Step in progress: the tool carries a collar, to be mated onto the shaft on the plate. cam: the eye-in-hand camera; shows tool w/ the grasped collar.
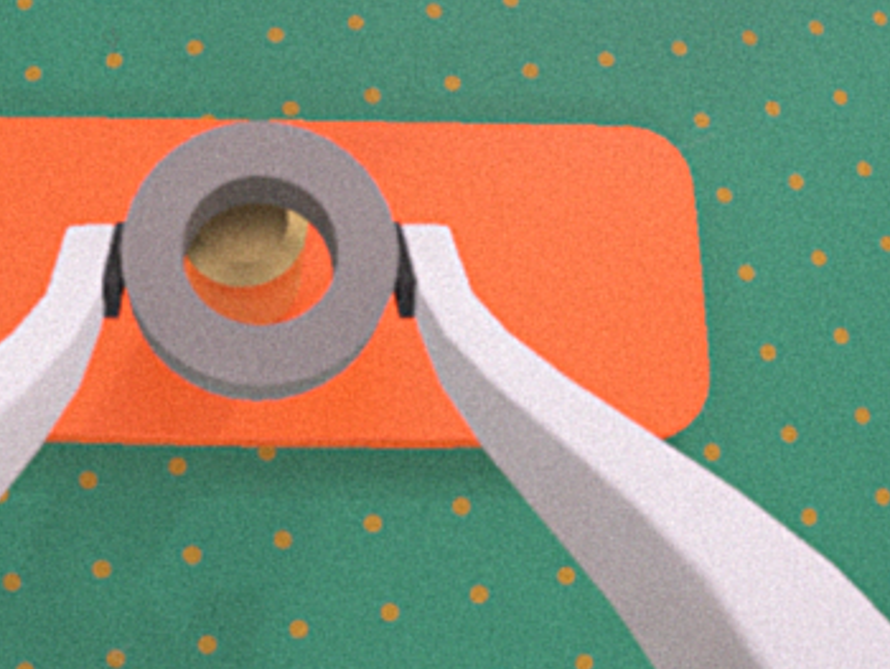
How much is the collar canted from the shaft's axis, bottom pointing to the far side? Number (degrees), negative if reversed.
0

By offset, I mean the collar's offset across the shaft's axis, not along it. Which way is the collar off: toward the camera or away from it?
Toward the camera, 6.9 mm.
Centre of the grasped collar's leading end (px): (257, 273)
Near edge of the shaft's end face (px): (242, 262)
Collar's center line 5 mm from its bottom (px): (259, 258)
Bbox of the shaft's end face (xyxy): [196, 175, 288, 262]
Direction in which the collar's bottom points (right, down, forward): [-0.01, 0.35, 0.94]
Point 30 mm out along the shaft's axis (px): (241, 100)
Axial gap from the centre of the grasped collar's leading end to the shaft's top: 3.1 mm
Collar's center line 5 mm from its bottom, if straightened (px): (257, 257)
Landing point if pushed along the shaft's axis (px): (257, 281)
